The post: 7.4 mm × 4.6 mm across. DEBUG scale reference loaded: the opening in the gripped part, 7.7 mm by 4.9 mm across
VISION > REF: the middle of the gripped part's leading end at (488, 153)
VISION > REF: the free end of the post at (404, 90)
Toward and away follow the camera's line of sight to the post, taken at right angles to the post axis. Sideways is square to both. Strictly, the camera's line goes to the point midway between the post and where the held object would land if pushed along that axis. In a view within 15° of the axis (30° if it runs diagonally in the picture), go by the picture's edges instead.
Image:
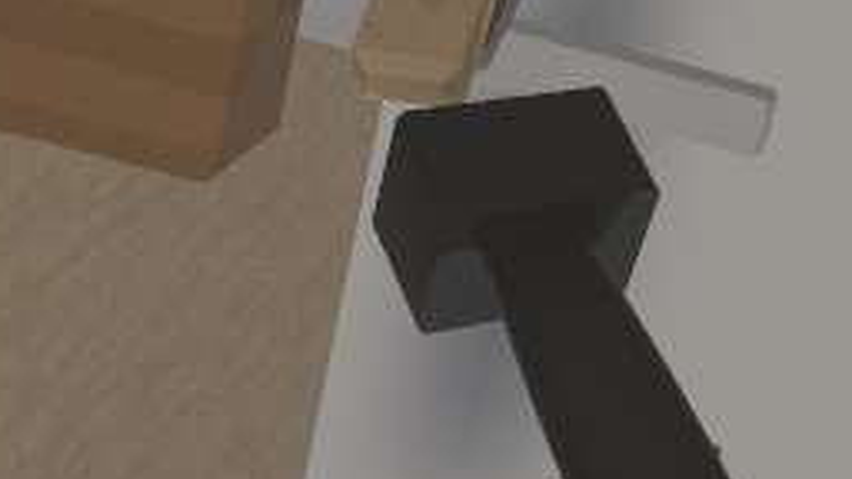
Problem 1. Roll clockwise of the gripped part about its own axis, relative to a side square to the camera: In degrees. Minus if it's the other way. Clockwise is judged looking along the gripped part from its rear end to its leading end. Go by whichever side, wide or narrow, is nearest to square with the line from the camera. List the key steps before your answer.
Across its leading end, its midline runs from (381, 168) to (589, 139)
Square to the camera, that would run from (385, 198) to (589, 109)
So it's rolled about 26° clockwise
Answer: 26

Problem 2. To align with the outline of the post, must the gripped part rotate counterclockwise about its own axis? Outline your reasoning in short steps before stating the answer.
Across its leading end, its midline runs from (381, 168) to (589, 139)
Matched to the post, that would run from (380, 181) to (591, 127)
So it's rolled about 10° clockwise
Answer: yes

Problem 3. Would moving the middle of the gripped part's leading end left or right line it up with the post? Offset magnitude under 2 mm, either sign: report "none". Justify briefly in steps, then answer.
Leading end at (488, 153), post at (404, 90)
Gap along the axis ≈ 5.6 mm
Pushed straight on, it lands at (504, 98)
Its miss has a component of 97.3 px right
Scale that way ≈ 15.17 px/mm
Offset = 97.3 / 15.17 = 6.4 mm
Answer: left

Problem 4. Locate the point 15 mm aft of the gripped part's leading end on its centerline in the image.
(570, 323)

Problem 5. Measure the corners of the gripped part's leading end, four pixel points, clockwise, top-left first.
(395, 108), (607, 82), (571, 193), (368, 225)

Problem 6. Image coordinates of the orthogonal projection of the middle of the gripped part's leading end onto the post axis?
(386, 146)
